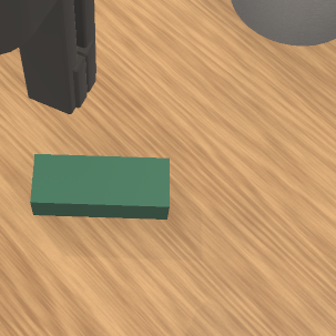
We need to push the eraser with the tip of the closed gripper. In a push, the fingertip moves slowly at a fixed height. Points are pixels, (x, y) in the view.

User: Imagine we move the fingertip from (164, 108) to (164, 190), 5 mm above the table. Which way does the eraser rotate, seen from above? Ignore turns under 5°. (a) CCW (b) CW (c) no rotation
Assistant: b
